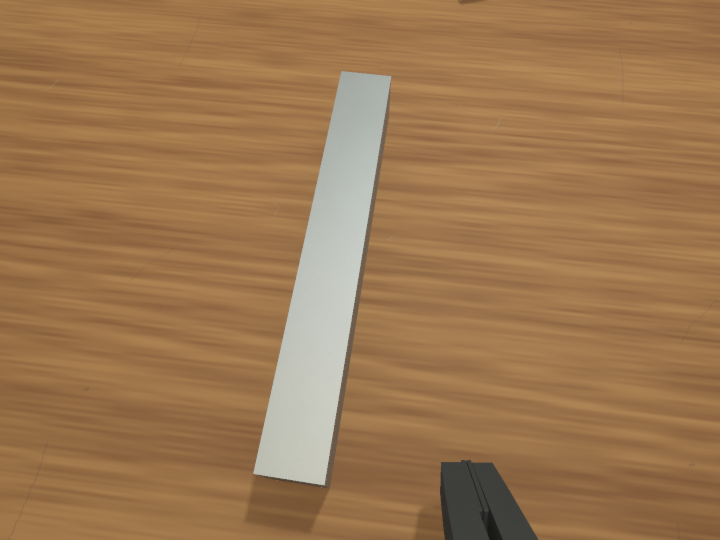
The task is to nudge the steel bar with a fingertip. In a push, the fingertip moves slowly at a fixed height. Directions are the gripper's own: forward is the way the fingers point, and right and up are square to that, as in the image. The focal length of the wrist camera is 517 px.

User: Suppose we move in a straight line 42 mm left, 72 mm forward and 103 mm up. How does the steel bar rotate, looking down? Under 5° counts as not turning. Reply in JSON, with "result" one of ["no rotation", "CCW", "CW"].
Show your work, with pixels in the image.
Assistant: The push goes from (465, 474) to (334, 130).
In the image, it goes mostly up.
The center of mass is at (336, 255). Projected to the push's height, it's at (335, 246).
The push's line passes right of the center of mass.
Pushing up, right of the center of mass, turns it counterclockwise.
Answer: {"result": "CCW"}

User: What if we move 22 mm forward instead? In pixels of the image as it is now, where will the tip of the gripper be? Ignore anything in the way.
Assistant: (453, 436)
